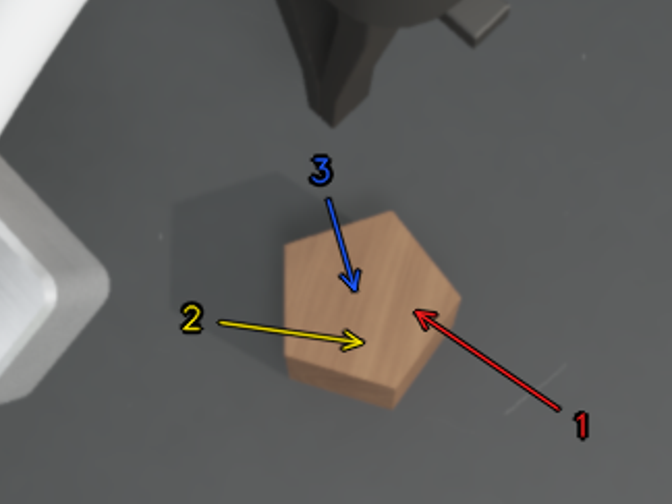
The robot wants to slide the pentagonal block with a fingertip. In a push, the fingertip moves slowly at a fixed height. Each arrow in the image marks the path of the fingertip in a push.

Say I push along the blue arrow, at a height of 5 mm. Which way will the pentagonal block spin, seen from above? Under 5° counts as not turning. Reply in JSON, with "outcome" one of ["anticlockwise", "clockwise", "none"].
{"outcome": "none"}
